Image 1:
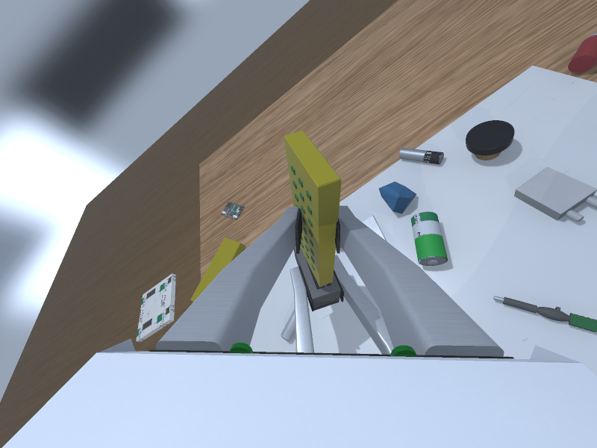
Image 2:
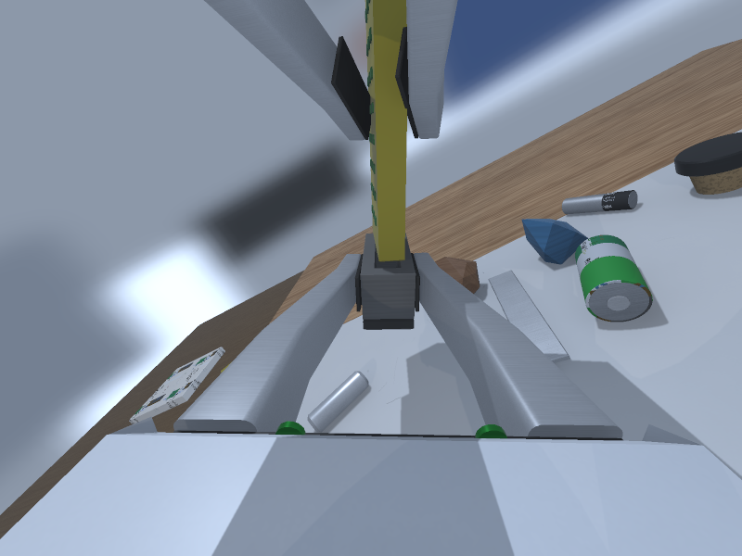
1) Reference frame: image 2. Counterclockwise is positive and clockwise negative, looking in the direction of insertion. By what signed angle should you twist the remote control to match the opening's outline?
-5°

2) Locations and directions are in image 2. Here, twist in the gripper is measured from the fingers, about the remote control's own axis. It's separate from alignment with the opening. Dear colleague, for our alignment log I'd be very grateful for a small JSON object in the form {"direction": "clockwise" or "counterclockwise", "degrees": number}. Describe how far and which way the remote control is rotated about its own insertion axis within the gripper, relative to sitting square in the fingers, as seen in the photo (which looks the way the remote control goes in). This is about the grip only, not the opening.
{"direction": "counterclockwise", "degrees": 24}

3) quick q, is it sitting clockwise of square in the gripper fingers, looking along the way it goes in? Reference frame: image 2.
no
